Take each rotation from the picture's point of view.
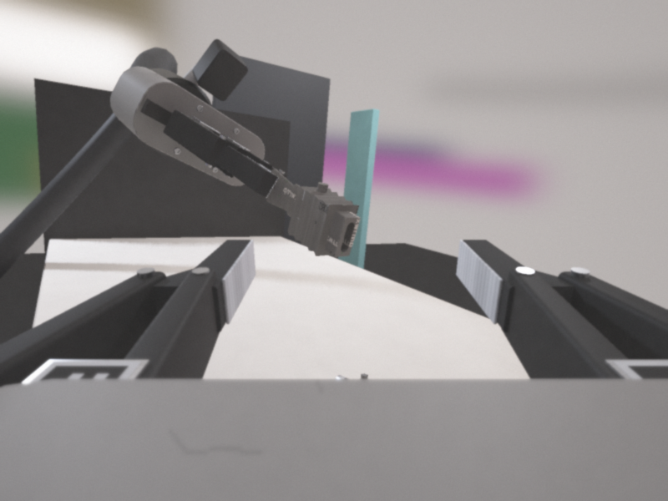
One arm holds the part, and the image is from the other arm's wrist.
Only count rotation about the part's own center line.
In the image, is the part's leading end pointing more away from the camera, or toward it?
toward
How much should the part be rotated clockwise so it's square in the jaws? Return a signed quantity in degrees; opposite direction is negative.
21
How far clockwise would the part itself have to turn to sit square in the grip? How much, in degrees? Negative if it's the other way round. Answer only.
21
